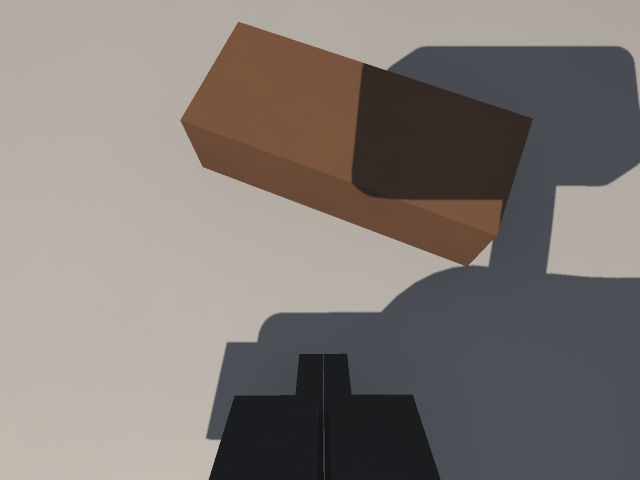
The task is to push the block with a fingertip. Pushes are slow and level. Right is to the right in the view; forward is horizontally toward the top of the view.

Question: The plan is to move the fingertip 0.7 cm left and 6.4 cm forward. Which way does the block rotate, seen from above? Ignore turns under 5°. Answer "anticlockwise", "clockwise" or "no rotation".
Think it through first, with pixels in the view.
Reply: The push goes from (323, 388) to (298, 156).
In the view, it goes mostly up.
The center of mass is at (353, 144). Projected to the push's height, it's at (352, 155).
The push's line passes left of the center of mass.
Pushing up, left of the center of mass, turns it clockwise.
Answer: clockwise

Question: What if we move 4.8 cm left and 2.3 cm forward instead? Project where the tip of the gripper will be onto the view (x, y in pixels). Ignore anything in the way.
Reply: (137, 294)

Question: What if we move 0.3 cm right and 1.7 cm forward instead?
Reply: (333, 320)

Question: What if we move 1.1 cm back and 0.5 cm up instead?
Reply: (323, 435)
